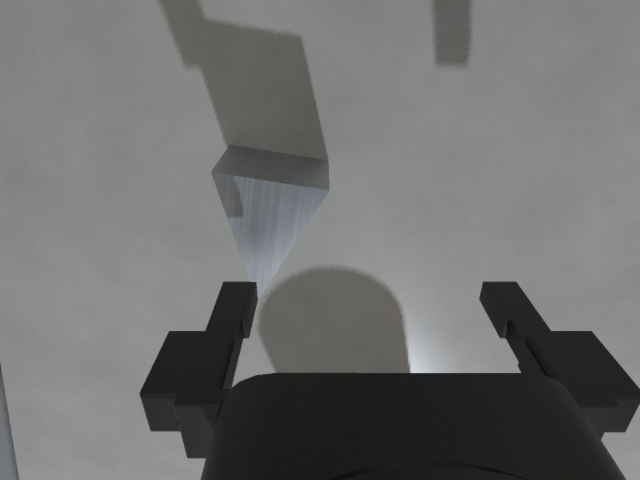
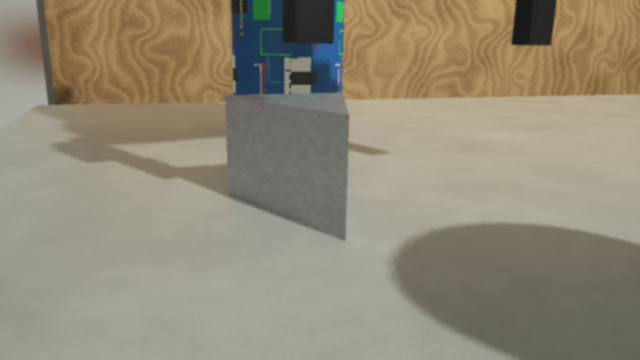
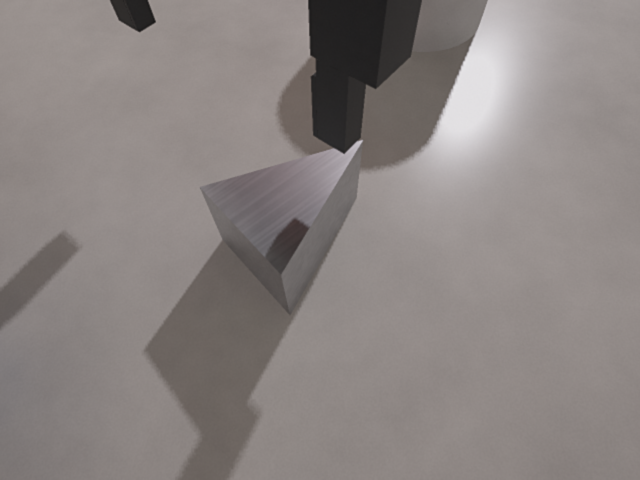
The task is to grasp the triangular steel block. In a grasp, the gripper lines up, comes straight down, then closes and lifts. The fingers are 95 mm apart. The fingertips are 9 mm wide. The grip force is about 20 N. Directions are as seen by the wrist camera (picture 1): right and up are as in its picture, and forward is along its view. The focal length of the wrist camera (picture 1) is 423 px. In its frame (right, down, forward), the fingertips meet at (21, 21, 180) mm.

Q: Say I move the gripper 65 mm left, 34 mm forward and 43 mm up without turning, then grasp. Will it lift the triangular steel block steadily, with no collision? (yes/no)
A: yes

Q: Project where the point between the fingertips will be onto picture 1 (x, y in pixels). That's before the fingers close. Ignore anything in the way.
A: (231, 198)

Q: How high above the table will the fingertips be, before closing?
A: 13 mm

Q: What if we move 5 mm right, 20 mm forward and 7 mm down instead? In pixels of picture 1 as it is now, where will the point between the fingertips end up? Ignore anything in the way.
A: (373, 300)

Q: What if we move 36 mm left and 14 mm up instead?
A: (283, 256)

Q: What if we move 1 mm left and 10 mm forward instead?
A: (363, 287)

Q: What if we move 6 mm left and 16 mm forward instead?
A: (351, 286)

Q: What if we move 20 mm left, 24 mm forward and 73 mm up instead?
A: (321, 132)
